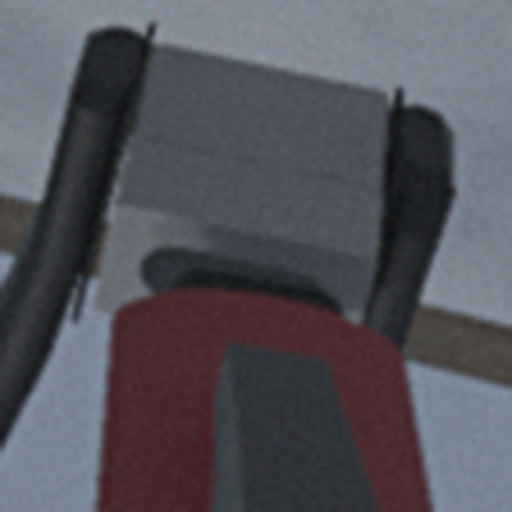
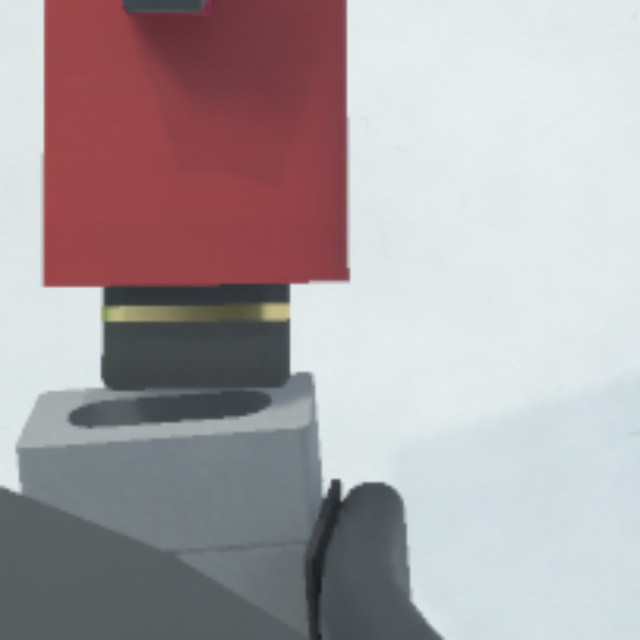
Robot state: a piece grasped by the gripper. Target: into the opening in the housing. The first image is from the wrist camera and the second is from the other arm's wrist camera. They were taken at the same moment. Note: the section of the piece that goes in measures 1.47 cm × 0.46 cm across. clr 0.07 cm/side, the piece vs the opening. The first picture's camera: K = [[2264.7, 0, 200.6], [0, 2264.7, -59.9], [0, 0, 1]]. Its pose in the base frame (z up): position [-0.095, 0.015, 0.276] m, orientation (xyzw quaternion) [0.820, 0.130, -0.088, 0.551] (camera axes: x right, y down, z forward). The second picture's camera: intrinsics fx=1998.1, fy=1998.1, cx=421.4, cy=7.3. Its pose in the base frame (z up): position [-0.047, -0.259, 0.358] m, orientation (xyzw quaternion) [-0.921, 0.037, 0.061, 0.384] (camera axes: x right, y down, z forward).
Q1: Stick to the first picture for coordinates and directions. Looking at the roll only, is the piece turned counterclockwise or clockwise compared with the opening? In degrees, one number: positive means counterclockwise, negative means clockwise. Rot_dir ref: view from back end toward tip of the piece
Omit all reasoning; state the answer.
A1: 0.0
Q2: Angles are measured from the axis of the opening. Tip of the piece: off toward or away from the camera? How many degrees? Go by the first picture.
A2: Away, 16.3°
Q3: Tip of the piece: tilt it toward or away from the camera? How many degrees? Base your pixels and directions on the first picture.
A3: Toward, 16.3°
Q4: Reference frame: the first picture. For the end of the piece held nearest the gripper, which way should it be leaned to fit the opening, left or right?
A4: left
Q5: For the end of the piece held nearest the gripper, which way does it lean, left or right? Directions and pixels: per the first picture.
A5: right
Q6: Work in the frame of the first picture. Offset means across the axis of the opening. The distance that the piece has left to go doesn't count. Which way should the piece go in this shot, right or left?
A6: It should go left.
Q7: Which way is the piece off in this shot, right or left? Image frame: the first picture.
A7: It's off to the right.
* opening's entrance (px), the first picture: (233, 285)
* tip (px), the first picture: (257, 302)
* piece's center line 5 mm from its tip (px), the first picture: (258, 329)
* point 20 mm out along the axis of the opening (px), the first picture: (206, 459)
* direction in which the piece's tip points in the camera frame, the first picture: [0.00, -0.28, 0.96]
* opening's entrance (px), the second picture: (169, 408)
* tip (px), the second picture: (195, 387)
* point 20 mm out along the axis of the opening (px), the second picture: (146, 159)
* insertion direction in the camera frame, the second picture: [0.07, 0.98, 0.17]
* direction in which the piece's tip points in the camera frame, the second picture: [0.02, 0.99, -0.12]
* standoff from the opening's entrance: 2 mm
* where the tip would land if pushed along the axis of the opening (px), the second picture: (197, 406)
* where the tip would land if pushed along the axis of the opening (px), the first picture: (258, 290)
